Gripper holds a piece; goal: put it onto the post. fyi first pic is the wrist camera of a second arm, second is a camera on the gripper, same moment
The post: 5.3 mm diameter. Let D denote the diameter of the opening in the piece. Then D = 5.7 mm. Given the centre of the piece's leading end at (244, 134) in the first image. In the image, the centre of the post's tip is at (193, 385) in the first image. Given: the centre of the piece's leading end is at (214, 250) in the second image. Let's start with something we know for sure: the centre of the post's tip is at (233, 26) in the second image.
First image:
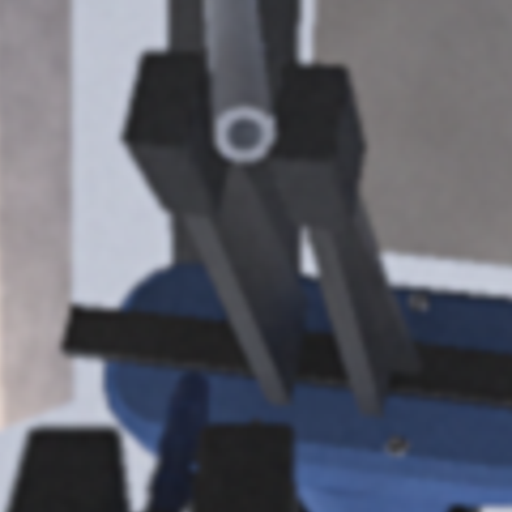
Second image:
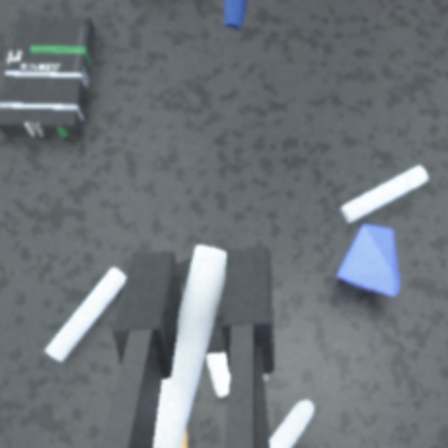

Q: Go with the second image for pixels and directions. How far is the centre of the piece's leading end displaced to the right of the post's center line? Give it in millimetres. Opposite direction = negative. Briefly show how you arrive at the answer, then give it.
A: Leading end at (214, 250), post at (233, 26)
Gap along the axis ≈ 53.4 mm
Pushed straight on, it lands at (237, 34)
Its miss has a component of 5.4 px right
Scale that way ≈ 4.2 px/mm
Offset = 5.4 / 4.2 = 1.3 mm
=> 1.3
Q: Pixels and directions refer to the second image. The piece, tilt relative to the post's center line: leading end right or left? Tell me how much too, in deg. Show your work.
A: Leading end at (214, 250)
30 mm back along its center line: (182, 368)
If it were straight, that would be at (201, 371)
The difference has a component of 19.5 px left
At about 4.11 px/mm, that's 19.5 / 4.11 = 4.7 mm
Its back end leans asin(4.7 / 30) = 9° that way, so its leading end points right
=> Right, 9°
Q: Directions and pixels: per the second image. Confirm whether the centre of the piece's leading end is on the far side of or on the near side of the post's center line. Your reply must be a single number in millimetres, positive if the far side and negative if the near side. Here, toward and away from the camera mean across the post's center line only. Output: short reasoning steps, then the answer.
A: The second image: leading end at (214, 250), post at (233, 26)
The first image: leading end at (244, 134), post at (193, 385)
Let g be the gap along the axis, d the offset away from the second image's camera, and s the offset to the right in the second image
s ≈ 1.3 mm
In the second image it looks 53.1 mm out along the axis: 0.96 g + 0.27 d = 53.1
In the first image it looks 38.2 mm out along the axis: 0.62 g + 0.74 d + 0.26 s = 38.2
Solving: g = 53.5 mm, d = 6.3 mm
=> 6.3
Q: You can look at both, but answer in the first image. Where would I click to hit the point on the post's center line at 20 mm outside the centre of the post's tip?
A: (214, 294)
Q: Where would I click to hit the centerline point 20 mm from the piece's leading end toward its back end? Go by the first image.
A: (238, 77)
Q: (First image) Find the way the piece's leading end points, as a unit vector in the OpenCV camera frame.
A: [0.12, 0.58, -0.80]
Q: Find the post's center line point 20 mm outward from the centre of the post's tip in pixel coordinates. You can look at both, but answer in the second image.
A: (224, 111)
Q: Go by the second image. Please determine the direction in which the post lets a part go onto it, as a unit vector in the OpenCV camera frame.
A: [0.11, -0.99, -0.01]
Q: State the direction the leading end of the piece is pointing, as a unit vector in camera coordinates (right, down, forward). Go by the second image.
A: [0.26, -0.96, 0.00]
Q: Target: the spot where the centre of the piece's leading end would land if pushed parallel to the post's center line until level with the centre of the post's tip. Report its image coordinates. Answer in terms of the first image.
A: (195, 342)
